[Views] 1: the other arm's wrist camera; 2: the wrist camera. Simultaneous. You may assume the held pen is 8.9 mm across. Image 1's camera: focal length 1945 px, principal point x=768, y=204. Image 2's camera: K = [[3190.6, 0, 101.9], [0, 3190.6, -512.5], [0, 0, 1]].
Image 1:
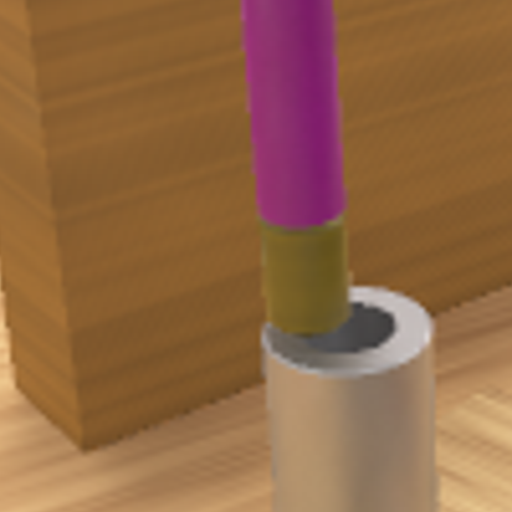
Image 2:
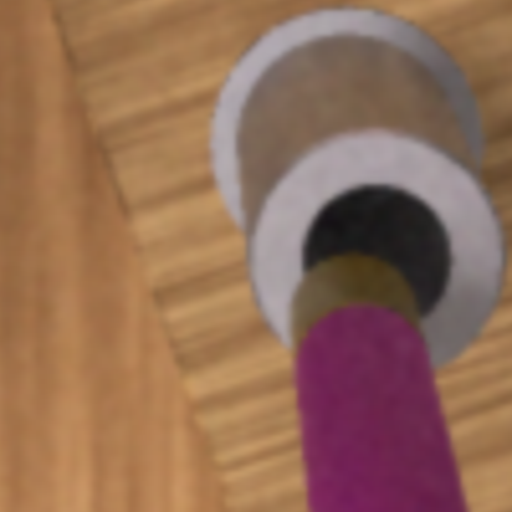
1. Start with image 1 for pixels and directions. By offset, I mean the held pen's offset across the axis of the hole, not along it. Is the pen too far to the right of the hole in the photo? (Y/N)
N

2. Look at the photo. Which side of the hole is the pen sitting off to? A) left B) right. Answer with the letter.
A
